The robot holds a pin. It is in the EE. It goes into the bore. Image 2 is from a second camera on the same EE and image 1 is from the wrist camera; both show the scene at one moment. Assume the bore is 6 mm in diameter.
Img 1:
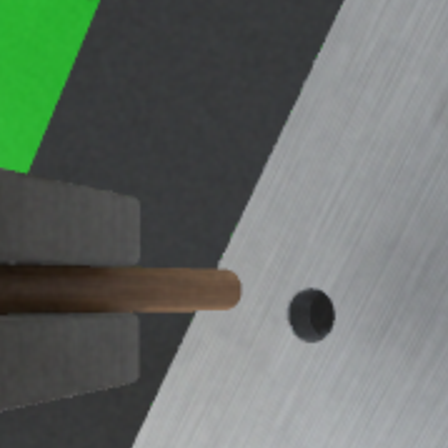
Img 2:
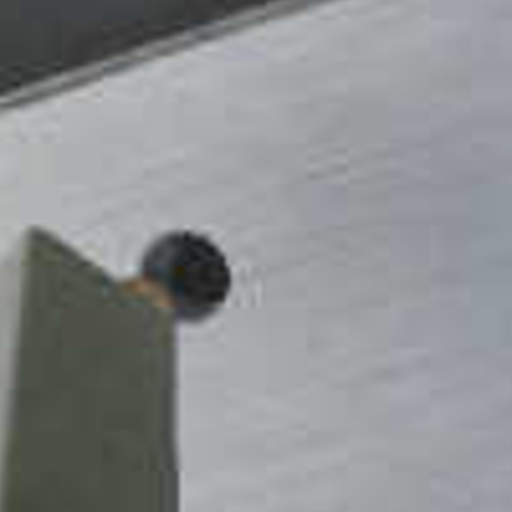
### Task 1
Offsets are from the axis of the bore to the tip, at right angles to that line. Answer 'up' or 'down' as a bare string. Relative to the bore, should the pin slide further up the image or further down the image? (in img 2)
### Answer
down

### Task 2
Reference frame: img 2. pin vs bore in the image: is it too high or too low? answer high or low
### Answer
high

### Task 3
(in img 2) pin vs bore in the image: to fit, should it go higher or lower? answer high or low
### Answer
low

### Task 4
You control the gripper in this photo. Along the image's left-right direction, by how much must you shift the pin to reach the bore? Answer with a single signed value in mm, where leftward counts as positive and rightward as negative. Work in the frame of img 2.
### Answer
+1.7 mm

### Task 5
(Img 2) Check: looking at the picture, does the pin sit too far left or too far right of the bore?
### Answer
Too far right

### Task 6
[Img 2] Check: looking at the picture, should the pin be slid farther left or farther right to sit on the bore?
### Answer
Farther left
